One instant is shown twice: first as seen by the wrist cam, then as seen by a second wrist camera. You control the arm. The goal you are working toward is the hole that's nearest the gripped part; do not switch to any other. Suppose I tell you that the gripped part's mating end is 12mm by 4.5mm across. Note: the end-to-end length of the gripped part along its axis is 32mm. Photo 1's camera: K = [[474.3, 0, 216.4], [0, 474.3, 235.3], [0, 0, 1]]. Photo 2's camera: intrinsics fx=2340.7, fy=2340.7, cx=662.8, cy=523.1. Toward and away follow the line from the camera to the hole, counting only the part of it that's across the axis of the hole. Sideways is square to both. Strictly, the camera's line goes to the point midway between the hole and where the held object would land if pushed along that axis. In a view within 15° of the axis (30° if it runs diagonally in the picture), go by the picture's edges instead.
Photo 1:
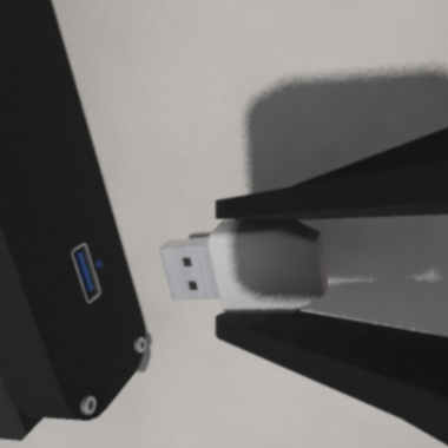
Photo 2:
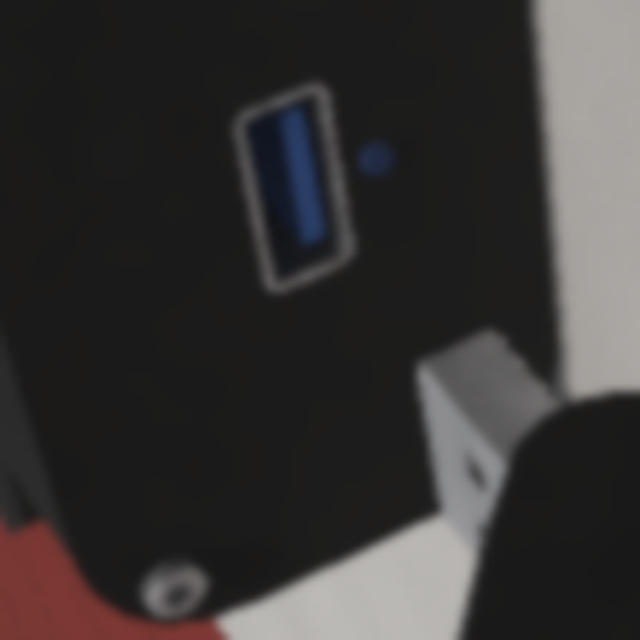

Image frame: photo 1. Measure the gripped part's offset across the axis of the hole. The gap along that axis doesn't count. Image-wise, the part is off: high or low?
Low
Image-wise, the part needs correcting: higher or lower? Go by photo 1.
Higher
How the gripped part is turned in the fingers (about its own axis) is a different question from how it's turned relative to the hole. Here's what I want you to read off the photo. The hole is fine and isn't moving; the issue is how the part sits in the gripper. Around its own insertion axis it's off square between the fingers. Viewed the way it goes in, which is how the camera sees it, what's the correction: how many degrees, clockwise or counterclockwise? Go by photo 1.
22 degrees clockwise
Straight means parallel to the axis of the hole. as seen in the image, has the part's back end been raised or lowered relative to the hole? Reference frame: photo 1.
it's been lowered.
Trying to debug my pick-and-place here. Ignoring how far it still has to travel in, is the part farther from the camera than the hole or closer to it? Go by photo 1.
Closer
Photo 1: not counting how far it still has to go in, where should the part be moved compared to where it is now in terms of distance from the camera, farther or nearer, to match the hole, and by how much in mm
farther, 1.4 mm
